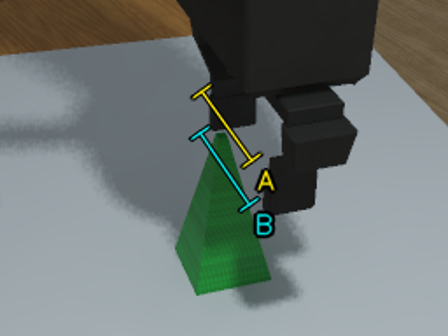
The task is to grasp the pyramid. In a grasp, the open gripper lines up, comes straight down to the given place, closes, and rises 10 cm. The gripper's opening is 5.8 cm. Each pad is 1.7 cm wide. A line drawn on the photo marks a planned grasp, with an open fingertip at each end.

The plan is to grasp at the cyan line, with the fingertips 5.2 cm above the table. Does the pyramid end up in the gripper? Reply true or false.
true
